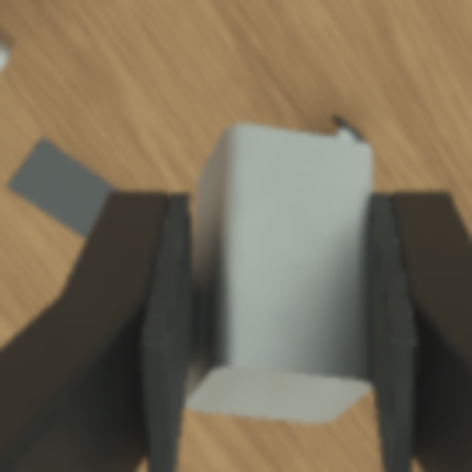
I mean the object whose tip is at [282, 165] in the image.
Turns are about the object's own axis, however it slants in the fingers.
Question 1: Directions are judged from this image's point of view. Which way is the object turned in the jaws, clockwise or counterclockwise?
clockwise
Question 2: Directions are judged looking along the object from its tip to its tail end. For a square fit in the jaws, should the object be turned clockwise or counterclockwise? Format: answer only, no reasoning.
clockwise
